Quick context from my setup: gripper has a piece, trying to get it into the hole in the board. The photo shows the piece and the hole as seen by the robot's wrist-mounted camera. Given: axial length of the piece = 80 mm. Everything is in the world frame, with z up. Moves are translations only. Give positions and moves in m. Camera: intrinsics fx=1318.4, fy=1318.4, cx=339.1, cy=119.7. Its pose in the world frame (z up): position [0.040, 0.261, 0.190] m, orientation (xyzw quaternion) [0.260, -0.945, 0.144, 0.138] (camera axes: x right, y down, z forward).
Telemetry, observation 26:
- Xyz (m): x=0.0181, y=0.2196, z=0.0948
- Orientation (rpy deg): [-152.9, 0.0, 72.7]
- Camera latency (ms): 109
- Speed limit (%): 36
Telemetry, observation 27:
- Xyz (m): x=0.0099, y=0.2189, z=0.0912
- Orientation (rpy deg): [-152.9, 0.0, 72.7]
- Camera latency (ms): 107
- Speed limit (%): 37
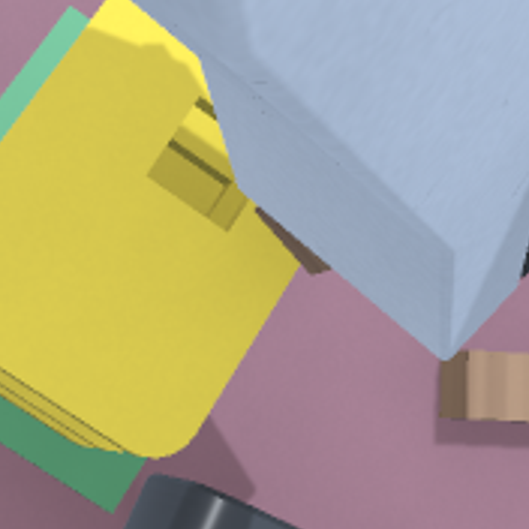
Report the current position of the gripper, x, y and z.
x=0.0099, y=0.2189, z=0.0912

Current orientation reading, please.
[-152.9, 0.0, 72.7]

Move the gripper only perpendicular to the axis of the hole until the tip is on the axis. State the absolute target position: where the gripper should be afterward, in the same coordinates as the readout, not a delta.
x=0.0223, y=0.2194, z=0.0912

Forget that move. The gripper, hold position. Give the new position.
x=0.0099, y=0.2189, z=0.0912

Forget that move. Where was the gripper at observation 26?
x=0.0181, y=0.2196, z=0.0948
